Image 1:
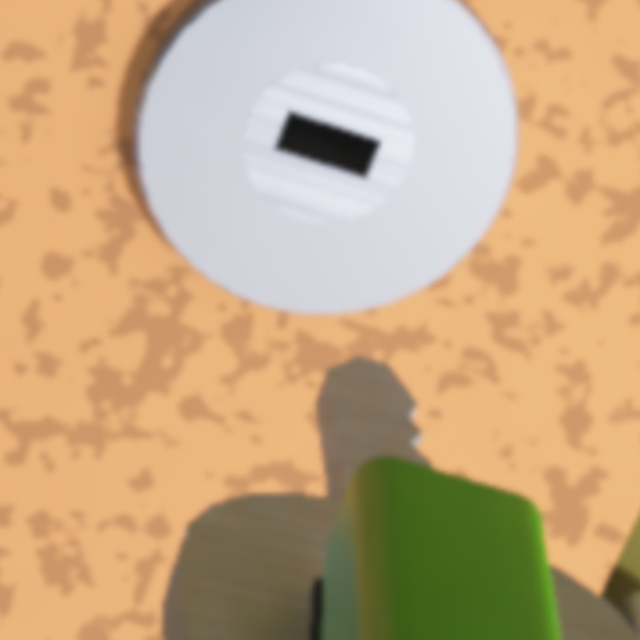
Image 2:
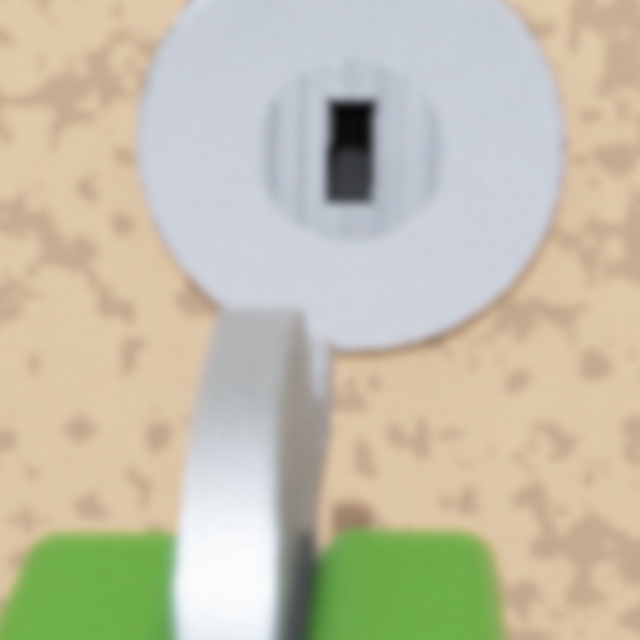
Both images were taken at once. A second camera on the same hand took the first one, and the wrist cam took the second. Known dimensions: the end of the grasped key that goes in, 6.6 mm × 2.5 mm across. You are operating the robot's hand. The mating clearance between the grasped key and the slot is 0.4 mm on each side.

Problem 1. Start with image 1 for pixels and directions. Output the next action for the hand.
Roll the grasped key 3 degrees clockwise, as seen from its rear end. Then guide it straight in.
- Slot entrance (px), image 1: [327, 144]
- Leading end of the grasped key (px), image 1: [367, 376]
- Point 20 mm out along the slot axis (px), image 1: [347, 260]
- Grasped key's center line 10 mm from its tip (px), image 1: [380, 451]
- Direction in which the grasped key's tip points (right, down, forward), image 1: [-0.06, -0.47, 0.88]
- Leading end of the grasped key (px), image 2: [311, 356]
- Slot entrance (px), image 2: [350, 151]
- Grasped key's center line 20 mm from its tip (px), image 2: [283, 504]
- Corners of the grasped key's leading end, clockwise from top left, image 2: [287, 340], [333, 339], [334, 373], [288, 373]
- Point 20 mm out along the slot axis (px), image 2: [331, 251]
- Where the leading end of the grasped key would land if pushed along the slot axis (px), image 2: [350, 151]
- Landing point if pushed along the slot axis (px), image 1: [328, 144]
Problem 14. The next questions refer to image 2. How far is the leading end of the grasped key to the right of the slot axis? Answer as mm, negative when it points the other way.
0.0
